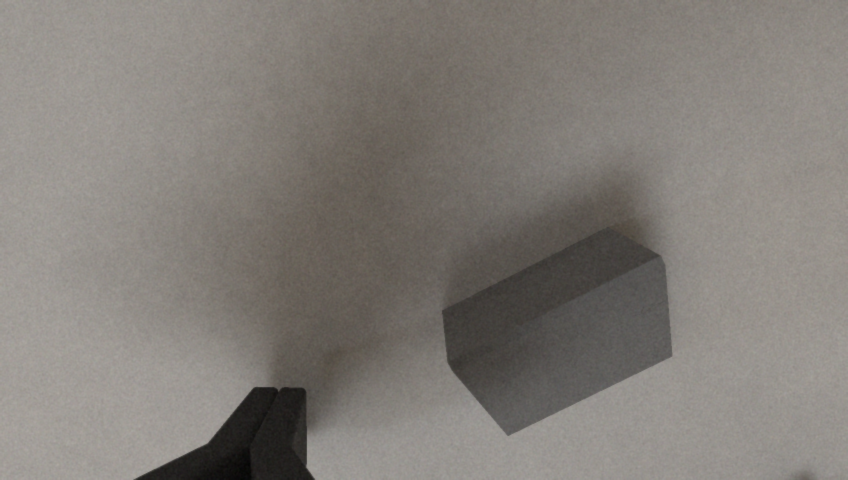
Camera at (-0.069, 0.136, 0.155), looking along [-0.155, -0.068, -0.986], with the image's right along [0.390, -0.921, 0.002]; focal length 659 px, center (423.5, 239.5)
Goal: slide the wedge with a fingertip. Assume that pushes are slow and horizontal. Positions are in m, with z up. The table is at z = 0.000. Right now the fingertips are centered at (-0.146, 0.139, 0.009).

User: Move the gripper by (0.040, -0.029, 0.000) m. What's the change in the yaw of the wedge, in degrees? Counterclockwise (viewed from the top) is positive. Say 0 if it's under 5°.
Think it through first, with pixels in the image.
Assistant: The push goes from (279, 427) to (459, 320).
In the image, it goes mostly right.
The center of mass is at (557, 329). Projected to the push's height, it's at (554, 325).
The push's line passes above the center of mass.
Pushing right, above the center of mass, turns it clockwise.
Answer: -20

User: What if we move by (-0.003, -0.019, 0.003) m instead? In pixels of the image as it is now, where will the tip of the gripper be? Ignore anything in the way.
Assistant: (348, 471)
